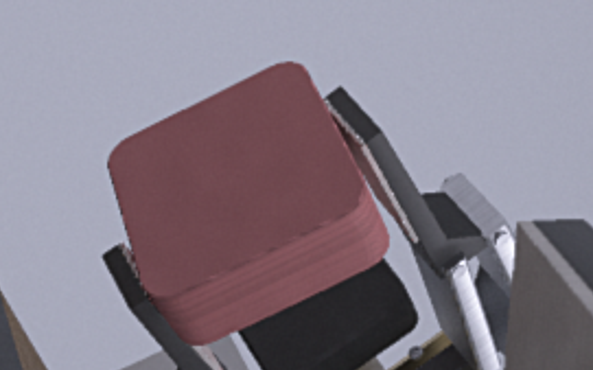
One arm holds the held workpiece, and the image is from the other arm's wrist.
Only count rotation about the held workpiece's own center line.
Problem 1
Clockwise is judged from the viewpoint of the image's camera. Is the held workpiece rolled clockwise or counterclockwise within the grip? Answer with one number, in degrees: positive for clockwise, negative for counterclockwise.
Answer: 10
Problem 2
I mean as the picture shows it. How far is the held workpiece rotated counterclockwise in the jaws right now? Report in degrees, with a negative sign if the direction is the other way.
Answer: -10
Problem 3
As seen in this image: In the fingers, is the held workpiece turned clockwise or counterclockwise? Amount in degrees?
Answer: 10° clockwise
